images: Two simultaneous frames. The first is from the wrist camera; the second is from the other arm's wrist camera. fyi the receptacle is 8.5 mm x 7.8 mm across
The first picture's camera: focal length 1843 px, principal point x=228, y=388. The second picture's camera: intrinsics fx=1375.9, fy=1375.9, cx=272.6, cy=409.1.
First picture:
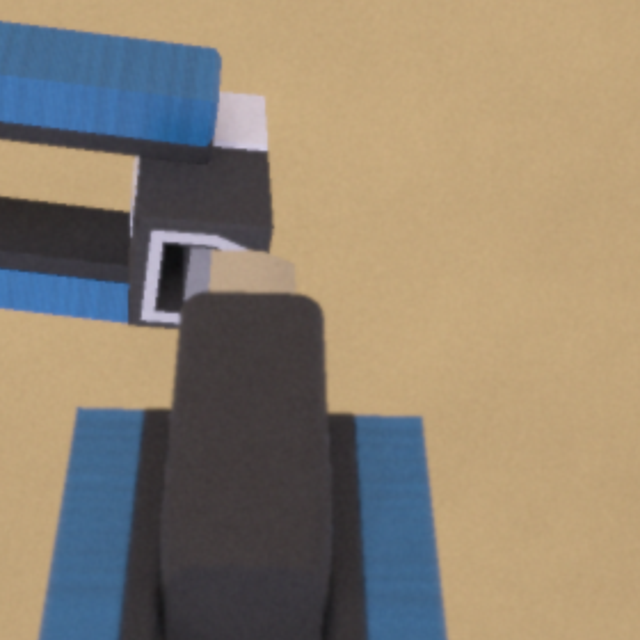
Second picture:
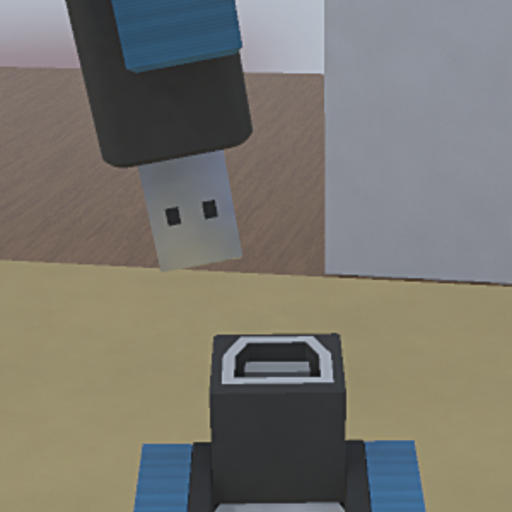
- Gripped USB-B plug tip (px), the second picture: x=199, y=250
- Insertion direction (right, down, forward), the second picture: [0.01, 0.87, 0.49]
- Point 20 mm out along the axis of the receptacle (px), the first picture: x=202, y=422
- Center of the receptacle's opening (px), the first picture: x=199, y=280
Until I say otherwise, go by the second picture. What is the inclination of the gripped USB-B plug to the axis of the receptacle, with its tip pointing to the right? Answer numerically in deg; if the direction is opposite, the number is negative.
8.0
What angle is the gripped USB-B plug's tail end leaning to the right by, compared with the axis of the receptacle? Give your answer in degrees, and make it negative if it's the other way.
-8.0
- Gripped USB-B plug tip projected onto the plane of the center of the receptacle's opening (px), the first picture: x=248, y=220
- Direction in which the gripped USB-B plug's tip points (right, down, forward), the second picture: [0.15, 0.83, 0.54]
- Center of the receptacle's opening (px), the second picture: x=277, y=359
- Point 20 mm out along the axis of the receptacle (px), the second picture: x=274, y=167
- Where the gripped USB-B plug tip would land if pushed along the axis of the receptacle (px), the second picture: x=203, y=344
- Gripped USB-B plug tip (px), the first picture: x=252, y=289
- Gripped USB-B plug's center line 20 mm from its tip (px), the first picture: x=249, y=415
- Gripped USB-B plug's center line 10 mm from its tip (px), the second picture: x=180, y=156
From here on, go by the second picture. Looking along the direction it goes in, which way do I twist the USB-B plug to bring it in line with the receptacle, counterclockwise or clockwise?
Twist it 6.2° clockwise.
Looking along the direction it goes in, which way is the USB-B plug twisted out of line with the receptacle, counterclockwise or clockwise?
It's twisted 6.2° counterclockwise out of line.
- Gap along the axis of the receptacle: 10.3 mm
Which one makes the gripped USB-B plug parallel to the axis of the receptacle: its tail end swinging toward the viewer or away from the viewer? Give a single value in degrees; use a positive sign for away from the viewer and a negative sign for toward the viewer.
3.6
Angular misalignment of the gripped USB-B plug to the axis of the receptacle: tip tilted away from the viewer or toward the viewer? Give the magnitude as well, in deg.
3.6° away
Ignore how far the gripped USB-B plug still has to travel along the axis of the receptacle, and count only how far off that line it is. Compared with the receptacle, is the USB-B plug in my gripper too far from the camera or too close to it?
It's too far from the camera.
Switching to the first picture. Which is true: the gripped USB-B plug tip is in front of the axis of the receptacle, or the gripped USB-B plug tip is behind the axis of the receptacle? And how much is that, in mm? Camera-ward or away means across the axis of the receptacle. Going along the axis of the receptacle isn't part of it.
6.8 mm in front
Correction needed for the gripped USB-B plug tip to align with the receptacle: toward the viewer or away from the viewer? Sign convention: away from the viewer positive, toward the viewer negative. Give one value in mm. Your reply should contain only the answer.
6.8
